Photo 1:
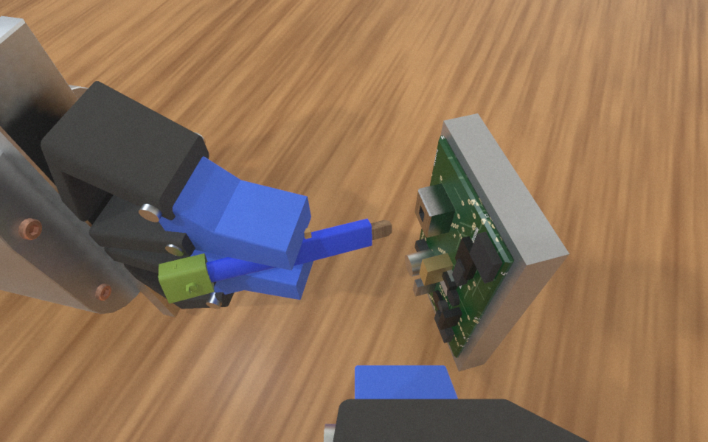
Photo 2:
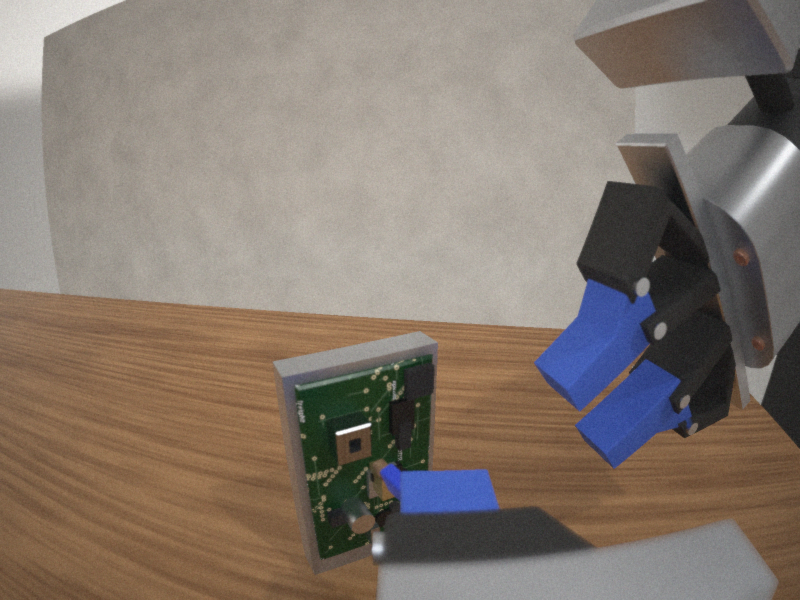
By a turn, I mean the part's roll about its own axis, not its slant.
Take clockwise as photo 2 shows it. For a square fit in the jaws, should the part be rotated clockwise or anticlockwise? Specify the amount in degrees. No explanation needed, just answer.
18 deg clockwise
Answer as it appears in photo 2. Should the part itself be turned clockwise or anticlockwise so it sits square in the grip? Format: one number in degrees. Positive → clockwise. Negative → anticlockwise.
18
